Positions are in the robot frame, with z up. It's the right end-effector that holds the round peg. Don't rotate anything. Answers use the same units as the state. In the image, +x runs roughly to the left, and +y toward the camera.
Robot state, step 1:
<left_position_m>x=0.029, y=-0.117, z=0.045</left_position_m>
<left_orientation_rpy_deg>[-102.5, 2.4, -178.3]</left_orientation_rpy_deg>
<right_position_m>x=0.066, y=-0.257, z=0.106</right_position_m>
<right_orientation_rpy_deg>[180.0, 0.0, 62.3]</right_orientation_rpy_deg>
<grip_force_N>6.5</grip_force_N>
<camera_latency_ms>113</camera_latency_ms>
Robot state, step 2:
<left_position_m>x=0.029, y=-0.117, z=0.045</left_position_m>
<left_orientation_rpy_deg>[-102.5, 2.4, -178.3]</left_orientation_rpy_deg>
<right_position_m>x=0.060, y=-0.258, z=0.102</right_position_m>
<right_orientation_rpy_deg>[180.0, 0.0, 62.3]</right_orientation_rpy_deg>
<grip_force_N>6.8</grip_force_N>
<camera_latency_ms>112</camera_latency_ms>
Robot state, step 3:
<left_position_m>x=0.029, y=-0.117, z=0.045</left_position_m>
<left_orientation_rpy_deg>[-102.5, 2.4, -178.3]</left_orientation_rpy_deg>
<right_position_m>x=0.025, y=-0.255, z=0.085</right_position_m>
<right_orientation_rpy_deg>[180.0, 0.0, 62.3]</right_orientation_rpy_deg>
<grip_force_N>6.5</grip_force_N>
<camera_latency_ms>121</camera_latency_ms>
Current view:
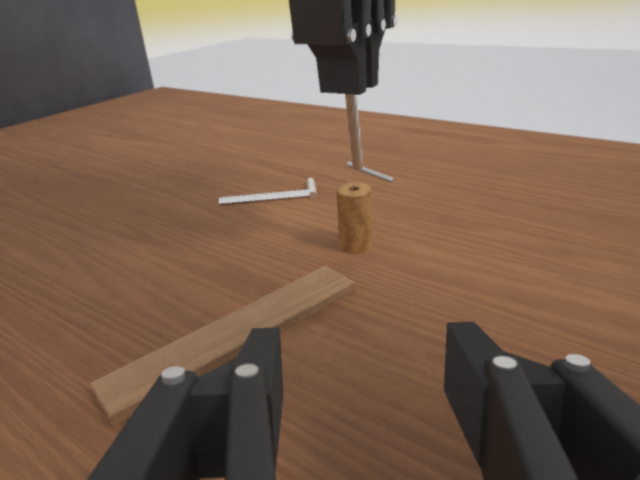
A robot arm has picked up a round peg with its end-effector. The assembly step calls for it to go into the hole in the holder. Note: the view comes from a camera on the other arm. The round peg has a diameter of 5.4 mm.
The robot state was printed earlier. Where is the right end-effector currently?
x=0.025, y=-0.255, z=0.085

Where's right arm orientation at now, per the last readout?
[180.0, 0.0, 62.3]
